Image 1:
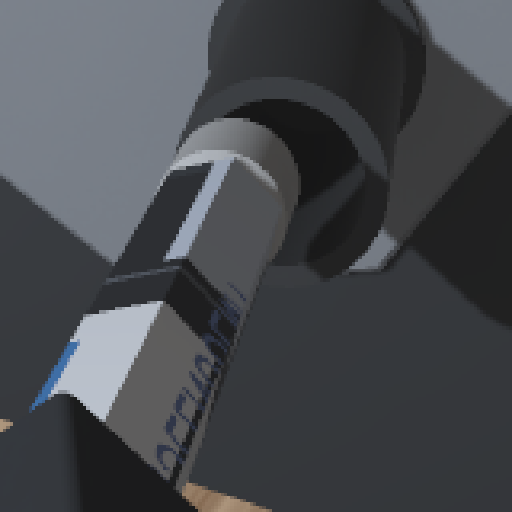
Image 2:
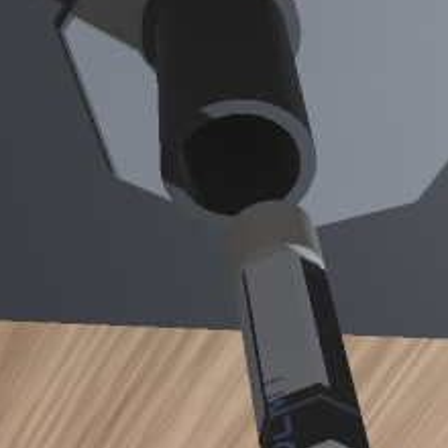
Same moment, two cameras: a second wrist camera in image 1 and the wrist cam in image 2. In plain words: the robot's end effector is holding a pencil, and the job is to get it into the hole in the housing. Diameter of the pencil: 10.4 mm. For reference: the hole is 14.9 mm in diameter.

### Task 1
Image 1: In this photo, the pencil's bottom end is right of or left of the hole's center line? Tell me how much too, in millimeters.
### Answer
3.5 mm left
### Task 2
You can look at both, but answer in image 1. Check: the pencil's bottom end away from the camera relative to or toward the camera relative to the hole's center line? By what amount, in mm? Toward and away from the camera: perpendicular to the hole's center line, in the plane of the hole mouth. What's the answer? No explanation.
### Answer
2.8 mm toward
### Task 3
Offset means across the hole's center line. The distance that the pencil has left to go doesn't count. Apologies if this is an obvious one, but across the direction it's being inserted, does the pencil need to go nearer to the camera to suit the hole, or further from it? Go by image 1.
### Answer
further
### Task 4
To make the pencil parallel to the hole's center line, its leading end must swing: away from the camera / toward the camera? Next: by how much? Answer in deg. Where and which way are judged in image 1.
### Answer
1 degree toward
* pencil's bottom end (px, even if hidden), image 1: [237, 176]
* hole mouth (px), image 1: [279, 182]
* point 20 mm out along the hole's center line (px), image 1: [252, 278]
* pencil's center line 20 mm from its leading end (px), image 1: [194, 268]
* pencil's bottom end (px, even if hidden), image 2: [269, 230]
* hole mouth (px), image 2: [239, 166]
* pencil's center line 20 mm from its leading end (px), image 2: [293, 346]
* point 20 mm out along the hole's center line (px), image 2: [253, 266]
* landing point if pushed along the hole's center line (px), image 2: [263, 188]
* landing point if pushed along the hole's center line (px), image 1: [251, 139]
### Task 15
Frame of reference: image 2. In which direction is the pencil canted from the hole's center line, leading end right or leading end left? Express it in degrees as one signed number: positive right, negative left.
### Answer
-2
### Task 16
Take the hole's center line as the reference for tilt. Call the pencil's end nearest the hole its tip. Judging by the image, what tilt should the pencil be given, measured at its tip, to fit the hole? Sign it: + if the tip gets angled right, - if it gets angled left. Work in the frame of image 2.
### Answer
2°
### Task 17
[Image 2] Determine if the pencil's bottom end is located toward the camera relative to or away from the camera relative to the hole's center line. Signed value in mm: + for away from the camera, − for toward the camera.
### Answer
3.8
